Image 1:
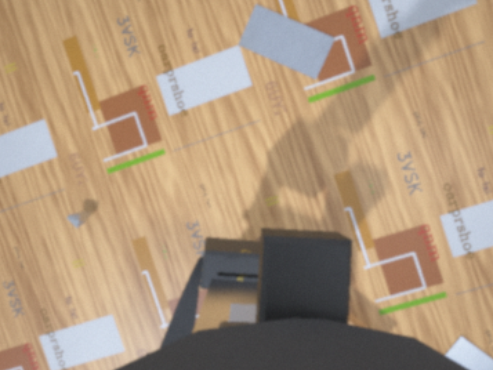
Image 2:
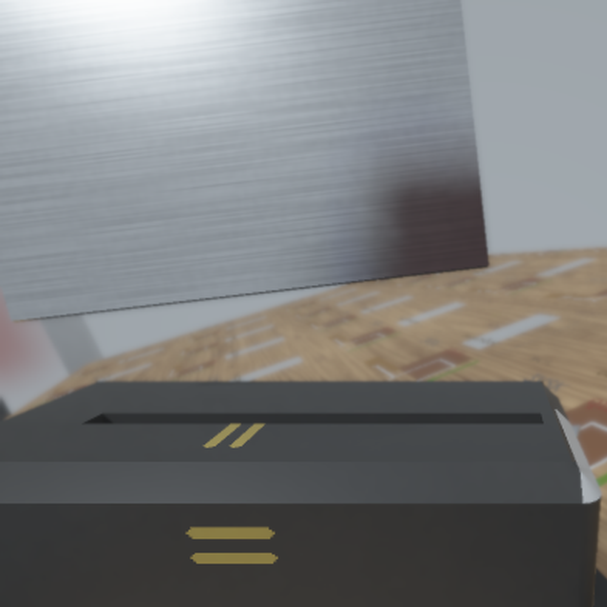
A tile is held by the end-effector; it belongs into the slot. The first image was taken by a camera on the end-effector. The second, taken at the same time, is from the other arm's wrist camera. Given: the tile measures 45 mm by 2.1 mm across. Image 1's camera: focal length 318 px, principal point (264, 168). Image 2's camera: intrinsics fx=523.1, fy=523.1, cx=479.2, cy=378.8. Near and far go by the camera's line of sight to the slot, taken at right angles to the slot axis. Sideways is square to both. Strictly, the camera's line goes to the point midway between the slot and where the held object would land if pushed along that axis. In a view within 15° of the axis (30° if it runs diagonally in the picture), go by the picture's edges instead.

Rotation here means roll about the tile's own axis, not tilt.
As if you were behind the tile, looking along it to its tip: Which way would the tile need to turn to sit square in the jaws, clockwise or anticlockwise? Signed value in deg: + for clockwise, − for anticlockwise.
-2

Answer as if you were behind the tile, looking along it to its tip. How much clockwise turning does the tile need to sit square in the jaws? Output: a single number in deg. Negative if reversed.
-2
